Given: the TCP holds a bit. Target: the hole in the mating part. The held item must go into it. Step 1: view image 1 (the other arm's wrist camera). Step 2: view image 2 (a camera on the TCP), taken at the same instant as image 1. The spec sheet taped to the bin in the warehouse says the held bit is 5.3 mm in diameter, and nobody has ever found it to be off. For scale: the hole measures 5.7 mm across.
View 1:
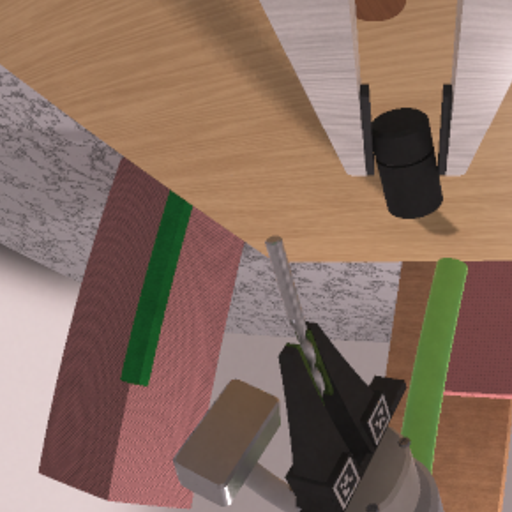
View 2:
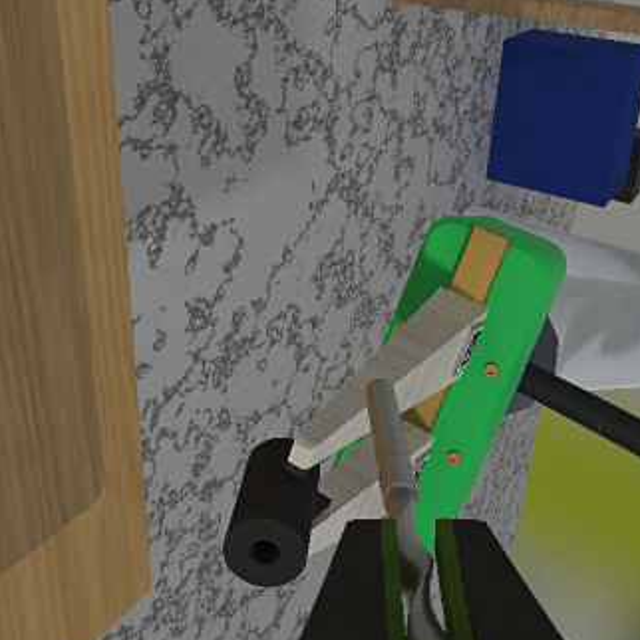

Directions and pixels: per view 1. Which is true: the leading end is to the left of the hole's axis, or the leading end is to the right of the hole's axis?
left
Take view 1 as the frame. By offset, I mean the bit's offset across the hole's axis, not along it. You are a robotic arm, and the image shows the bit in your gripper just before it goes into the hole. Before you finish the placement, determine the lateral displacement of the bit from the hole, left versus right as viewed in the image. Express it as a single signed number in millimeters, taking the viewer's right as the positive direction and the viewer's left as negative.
-44 mm
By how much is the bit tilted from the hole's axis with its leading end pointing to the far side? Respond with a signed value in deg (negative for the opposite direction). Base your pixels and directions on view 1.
6
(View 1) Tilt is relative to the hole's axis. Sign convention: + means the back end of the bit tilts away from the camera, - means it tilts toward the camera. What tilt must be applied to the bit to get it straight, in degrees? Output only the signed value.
+6
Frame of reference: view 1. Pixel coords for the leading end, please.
(273, 239)
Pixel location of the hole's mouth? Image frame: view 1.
(415, 202)
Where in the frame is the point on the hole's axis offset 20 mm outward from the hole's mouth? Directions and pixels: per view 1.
(426, 254)
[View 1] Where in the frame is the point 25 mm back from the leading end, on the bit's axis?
(292, 306)
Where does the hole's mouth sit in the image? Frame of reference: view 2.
(264, 553)
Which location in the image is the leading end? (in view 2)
(379, 389)
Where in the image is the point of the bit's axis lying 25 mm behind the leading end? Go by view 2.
(397, 480)
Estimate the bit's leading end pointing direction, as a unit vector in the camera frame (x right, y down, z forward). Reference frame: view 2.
[-0.06, -0.32, 0.94]
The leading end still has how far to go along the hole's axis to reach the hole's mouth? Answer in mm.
0 mm
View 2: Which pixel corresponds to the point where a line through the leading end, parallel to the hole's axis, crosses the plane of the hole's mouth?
(379, 388)
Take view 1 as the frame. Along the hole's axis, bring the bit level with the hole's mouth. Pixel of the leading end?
(272, 238)
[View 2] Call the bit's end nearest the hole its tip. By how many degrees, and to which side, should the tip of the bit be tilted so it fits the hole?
7° to the right
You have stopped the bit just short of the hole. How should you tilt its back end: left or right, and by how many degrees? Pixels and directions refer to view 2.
Left, 7°
